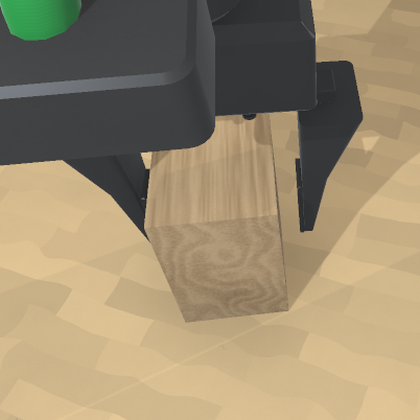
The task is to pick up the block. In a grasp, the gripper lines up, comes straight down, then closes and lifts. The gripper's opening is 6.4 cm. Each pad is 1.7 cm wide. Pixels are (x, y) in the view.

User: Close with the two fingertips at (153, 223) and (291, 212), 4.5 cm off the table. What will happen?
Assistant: It's held firmly, and lifts cleanly.
